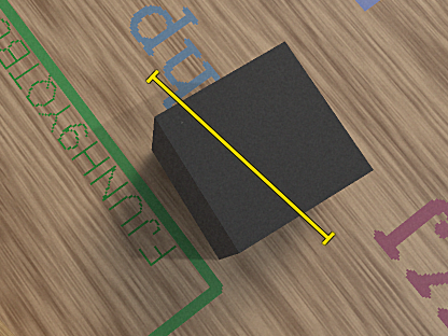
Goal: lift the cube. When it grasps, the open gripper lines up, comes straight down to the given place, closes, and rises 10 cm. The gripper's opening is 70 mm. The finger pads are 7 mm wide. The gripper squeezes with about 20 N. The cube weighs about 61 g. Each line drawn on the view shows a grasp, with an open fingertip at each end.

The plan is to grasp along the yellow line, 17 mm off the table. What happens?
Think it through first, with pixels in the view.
Open fingertips: (152, 76) and (328, 238)
Way in: clear.
The fingers overlap it by 24 mm from their tips.
Width at the pads: 43 mm
Once gripped, the pads press on it about 15° from head-on.
Weight: about 61 g
Center of mass: (249, 158), 2 mm horizontally from the middle of where it's gripped
The pads can hold that.
Answer: It's held firmly, and lifts cleanly.
